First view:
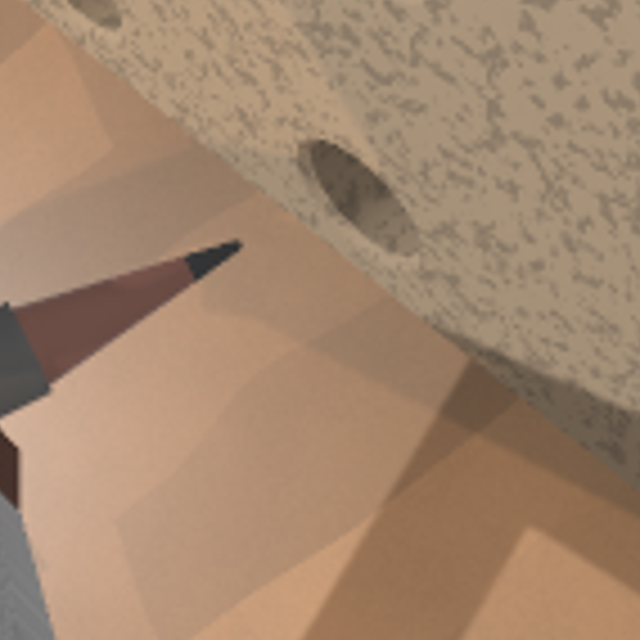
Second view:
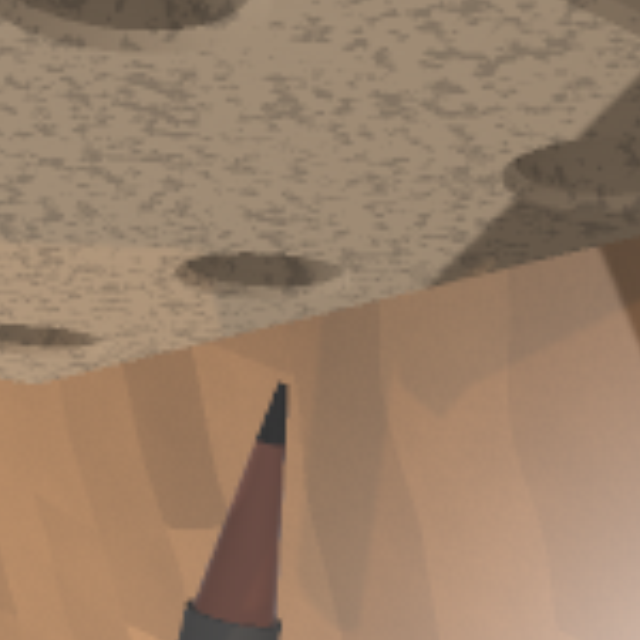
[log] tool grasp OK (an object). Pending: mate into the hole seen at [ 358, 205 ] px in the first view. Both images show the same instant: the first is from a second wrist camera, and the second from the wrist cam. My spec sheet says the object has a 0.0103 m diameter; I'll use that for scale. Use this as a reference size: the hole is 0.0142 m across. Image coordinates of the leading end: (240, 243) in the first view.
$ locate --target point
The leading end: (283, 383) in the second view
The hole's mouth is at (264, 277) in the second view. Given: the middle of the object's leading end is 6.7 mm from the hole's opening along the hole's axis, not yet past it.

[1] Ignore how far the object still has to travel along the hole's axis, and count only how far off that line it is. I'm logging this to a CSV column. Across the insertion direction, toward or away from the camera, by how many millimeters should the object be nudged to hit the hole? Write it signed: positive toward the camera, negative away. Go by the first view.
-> 13

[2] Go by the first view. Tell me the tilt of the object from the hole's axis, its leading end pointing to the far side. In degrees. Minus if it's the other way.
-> -8

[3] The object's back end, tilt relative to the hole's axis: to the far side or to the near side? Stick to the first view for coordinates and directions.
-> Far side

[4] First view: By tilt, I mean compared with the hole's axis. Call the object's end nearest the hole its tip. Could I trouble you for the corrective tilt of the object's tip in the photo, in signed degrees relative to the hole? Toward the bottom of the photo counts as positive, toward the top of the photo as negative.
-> -17°

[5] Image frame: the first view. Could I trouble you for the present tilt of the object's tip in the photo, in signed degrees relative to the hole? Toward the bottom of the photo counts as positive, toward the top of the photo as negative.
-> +17°
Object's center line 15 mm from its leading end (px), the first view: (108, 308)
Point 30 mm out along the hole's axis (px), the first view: (132, 418)
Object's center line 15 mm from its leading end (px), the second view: (252, 530)
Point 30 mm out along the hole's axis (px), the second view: (255, 611)
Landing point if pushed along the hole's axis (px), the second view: (285, 315)
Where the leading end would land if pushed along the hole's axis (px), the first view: (286, 201)

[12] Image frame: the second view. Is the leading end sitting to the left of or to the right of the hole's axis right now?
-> Right

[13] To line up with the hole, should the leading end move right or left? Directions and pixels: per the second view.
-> Left
